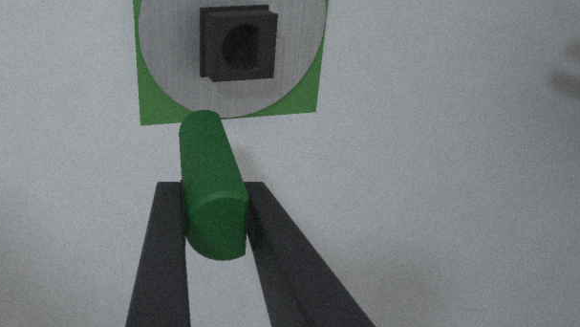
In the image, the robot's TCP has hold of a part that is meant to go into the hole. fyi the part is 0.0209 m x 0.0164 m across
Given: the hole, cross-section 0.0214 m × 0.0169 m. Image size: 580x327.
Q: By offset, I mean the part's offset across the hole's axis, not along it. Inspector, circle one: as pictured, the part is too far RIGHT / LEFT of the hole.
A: Left
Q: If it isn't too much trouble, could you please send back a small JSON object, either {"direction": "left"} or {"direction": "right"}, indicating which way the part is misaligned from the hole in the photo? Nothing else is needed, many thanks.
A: {"direction": "left"}
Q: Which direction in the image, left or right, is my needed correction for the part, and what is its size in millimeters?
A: Right, 24.7 mm
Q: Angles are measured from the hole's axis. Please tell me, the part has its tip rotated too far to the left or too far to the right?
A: Too far to the right.
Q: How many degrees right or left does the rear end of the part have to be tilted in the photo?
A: 9° right.
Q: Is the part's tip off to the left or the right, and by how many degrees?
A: The right, 9°
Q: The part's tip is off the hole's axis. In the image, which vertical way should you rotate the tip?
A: Up
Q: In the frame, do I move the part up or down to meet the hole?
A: up
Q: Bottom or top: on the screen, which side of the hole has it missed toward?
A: bottom
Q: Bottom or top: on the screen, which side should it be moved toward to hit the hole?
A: top
